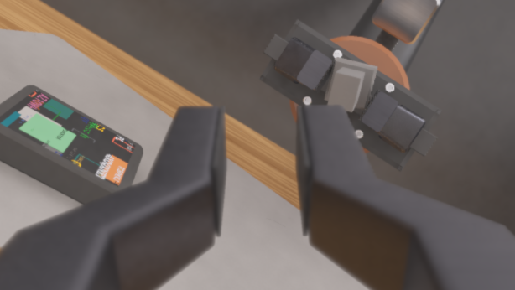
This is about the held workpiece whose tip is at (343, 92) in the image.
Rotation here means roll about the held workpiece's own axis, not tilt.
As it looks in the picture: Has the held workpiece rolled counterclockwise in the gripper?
Yes
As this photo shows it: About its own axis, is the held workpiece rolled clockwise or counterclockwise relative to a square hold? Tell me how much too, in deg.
Counterclockwise, 18°
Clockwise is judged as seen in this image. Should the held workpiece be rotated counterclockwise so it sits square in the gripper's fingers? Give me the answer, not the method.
No
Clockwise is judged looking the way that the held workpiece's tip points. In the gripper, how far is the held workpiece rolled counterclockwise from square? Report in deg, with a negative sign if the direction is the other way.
-18
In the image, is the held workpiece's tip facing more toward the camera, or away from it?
Toward
